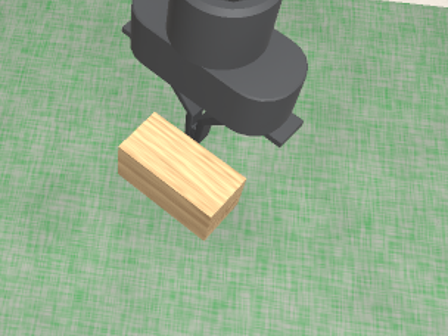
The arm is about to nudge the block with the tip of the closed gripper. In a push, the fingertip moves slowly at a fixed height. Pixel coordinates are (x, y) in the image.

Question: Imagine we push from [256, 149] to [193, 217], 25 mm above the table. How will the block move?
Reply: It slides, and turns clockwise by about 50° (seen from above).
